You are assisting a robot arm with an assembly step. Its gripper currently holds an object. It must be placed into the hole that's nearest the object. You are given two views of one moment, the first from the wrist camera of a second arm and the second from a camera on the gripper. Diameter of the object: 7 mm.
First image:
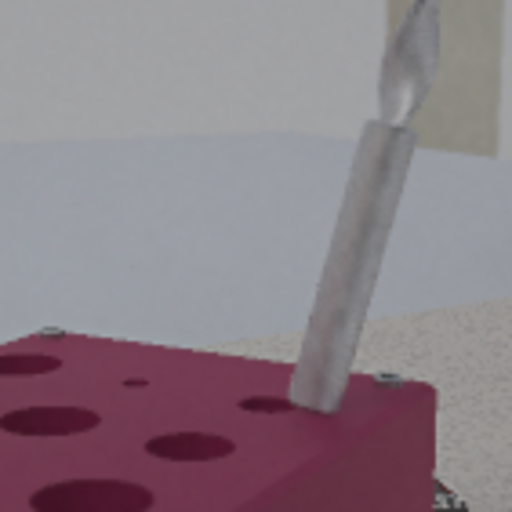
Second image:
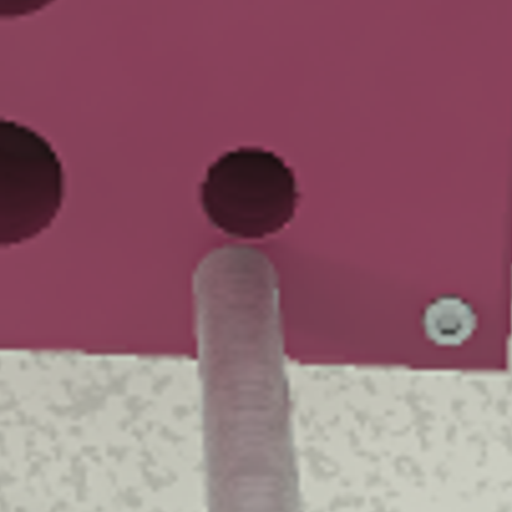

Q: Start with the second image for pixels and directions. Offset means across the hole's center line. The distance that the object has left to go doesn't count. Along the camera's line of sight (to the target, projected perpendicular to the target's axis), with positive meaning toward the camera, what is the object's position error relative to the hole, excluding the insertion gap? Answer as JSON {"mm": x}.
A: {"mm": -7}

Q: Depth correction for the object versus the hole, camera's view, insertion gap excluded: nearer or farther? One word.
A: nearer

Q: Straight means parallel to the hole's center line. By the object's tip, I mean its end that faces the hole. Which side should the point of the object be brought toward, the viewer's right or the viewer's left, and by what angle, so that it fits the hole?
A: The viewer's right, 9.0°

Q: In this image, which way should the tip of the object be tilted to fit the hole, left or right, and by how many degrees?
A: Right, 9.0 degrees

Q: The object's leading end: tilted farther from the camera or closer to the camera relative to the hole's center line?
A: closer

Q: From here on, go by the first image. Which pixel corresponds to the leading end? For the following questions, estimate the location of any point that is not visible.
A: (311, 407)

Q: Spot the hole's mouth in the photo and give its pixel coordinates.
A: (268, 404)

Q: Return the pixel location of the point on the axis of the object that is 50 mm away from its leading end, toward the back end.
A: (417, 35)

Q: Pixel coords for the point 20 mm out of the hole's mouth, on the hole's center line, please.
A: (269, 259)

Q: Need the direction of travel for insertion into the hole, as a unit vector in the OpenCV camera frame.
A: [0.01, 0.99, 0.17]

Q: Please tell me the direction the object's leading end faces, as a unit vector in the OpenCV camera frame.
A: [-0.24, 0.95, 0.18]

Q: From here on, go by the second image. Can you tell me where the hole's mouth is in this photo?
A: (250, 194)

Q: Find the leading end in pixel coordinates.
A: (234, 274)

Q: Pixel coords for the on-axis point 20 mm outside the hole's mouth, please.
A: (232, 286)

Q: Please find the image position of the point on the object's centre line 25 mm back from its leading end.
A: (250, 465)

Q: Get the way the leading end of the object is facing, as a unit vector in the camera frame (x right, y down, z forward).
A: [-0.11, -0.49, 0.86]

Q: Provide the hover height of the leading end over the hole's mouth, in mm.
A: 1 mm

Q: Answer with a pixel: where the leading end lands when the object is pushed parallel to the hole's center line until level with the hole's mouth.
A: (235, 271)

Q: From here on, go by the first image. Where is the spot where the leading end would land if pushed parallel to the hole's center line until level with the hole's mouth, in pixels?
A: (311, 413)
